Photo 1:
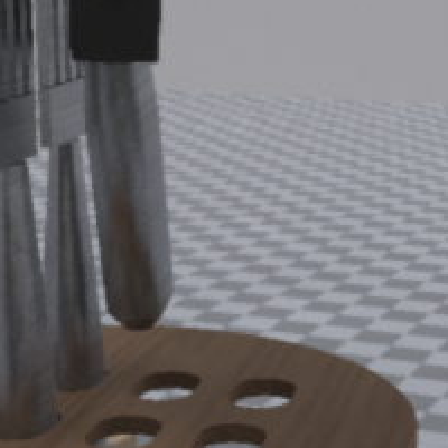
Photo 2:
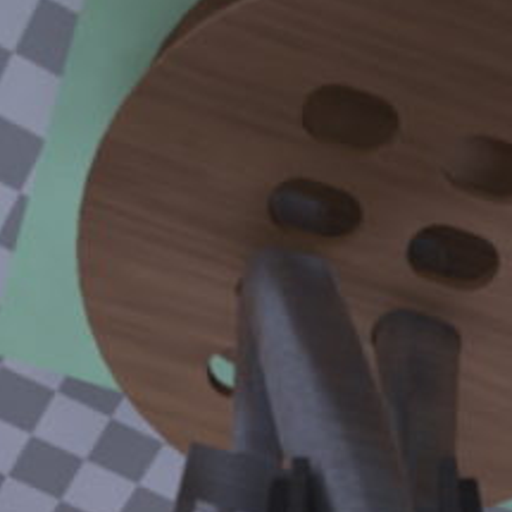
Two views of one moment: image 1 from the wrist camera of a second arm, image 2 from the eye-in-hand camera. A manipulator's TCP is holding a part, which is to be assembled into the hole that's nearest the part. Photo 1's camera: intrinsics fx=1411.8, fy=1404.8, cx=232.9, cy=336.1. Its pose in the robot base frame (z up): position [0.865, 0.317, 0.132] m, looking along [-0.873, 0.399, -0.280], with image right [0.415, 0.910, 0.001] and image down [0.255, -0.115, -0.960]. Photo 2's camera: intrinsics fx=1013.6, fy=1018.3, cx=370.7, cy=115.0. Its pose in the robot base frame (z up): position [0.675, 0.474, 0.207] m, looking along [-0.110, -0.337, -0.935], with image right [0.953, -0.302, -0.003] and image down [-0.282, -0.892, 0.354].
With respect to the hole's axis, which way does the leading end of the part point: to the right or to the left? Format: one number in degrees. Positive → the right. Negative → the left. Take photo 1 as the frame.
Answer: 4
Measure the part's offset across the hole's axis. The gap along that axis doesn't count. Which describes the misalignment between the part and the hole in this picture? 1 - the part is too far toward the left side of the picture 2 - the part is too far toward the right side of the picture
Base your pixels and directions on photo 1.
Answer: 1
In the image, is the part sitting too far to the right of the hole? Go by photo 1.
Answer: No
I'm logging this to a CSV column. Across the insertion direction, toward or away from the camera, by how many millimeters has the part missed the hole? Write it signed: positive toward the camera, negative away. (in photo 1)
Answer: -4.0
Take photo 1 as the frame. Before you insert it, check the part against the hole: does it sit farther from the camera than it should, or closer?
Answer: Farther
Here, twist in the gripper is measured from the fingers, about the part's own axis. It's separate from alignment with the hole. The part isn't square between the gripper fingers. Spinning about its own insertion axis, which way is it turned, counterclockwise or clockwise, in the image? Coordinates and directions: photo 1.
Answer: clockwise
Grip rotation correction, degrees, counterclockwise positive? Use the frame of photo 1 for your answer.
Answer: +28°
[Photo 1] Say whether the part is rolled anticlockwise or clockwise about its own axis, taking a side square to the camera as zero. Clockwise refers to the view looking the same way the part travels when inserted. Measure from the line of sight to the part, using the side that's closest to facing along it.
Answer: clockwise
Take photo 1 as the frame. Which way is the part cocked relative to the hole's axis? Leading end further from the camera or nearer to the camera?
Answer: further
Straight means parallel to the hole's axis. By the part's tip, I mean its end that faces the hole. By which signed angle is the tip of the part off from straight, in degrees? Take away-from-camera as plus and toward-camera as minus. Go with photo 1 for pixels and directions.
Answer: +15°
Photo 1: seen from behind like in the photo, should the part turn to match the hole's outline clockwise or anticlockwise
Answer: anticlockwise
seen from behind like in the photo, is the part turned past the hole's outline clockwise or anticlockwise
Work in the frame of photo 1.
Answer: clockwise
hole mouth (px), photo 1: (165, 385)
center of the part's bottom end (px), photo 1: (142, 318)
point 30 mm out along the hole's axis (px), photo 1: (163, 220)
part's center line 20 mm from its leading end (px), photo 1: (132, 218)
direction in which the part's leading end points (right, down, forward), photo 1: [0.05, 0.85, 0.52]
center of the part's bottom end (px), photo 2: (285, 265)
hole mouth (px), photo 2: (315, 212)
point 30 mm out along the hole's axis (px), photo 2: (303, 307)
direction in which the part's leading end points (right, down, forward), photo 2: [-0.24, -0.42, 0.87]
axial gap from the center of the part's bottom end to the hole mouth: 11.4 mm
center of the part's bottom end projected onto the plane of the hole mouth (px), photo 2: (290, 232)
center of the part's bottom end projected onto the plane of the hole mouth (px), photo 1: (143, 378)
